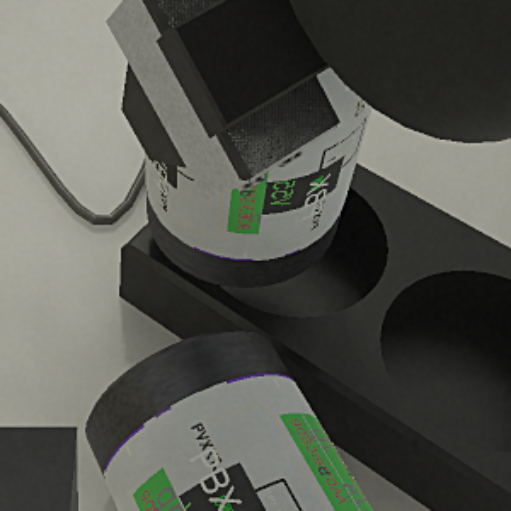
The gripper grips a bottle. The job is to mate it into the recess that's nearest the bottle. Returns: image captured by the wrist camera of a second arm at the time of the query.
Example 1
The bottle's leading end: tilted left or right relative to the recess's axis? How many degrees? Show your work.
Leading end at (240, 213)
10 mm back along its center line: (243, 188)
If it were straight, that would be at (246, 187)
The difference has a component of 2.0 px left
At about 3.99 px/mm, that's 2.0 / 3.99 = 0.5 mm
Its back end leans asin(0.5 / 10) = 3° that way, so its leading end points right
Answer: 3° right
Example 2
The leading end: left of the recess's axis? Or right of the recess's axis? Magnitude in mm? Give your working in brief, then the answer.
Leading end at (240, 213), recess at (290, 236)
Gap along the axis ≈ 7.8 mm
Pushed straight in, it lands at (236, 232)
Its miss has a component of 53.2 px left
Scale that way ≈ 3.74 px/mm
Offset = 53.2 / 3.74 = 14.2 mm
Answer: 14.2 mm left
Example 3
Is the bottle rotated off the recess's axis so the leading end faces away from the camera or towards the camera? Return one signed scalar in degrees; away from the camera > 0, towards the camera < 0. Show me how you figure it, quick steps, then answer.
Leading end at (240, 213)
10 mm back along its center line: (243, 188)
If it were straight, that would be at (246, 187)
The difference has a component of 1.6 px towards the camera
At about 2.97 px/mm, that's 1.6 / 2.97 = 0.5 mm
Its back end leans asin(0.5 / 10) = 3° that way, so its leading end points away from the camera
Answer: 3
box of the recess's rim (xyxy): [193, 165, 387, 317]
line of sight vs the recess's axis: 41°
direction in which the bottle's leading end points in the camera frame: [0.06, 0.50, 0.87]
